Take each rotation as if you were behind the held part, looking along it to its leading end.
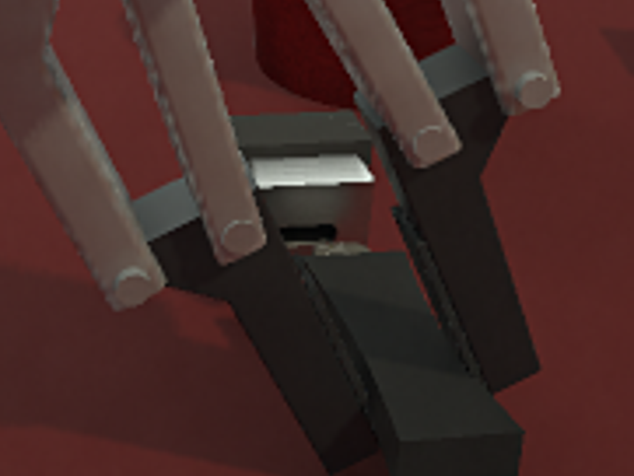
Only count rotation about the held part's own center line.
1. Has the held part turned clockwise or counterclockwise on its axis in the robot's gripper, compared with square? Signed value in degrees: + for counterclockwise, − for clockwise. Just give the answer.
-26
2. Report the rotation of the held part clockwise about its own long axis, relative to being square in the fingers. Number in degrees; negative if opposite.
26
